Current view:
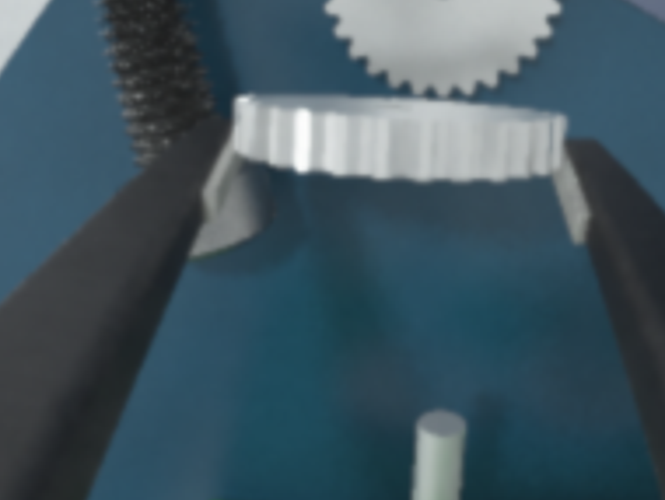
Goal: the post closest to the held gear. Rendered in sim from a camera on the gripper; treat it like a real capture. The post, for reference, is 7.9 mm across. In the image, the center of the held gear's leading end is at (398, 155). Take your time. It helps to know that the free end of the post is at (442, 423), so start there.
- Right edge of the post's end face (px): (465, 424)
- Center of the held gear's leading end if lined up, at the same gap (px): (462, 155)
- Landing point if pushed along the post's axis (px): (384, 427)
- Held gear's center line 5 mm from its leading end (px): (400, 122)
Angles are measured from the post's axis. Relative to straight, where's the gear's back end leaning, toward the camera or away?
It's leaning away from the camera.
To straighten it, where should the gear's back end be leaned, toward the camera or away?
It should be leaned toward the camera.
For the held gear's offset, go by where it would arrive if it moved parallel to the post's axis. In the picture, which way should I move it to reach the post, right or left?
right
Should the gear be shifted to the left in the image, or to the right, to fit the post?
It should be shifted to the right.
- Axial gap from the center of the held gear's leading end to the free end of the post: 47.8 mm
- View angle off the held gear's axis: 83°
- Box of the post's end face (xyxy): [418, 411, 465, 436]
